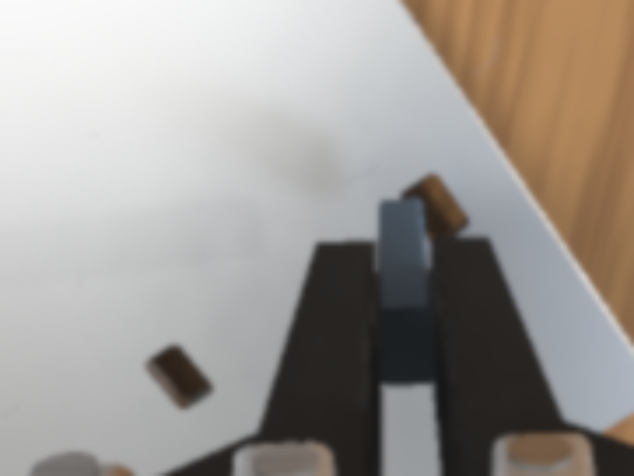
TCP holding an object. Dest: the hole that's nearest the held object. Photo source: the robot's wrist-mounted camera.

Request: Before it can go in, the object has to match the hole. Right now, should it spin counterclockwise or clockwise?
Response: counterclockwise

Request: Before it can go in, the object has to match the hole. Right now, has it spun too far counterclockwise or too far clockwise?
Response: clockwise

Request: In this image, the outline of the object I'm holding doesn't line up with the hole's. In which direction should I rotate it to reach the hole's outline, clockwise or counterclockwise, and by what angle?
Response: Counterclockwise, 32°.

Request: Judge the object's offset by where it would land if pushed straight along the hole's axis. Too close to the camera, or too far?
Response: Too close.

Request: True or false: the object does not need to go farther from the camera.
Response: False

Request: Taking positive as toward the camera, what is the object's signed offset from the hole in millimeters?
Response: +1 mm

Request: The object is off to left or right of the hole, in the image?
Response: Left
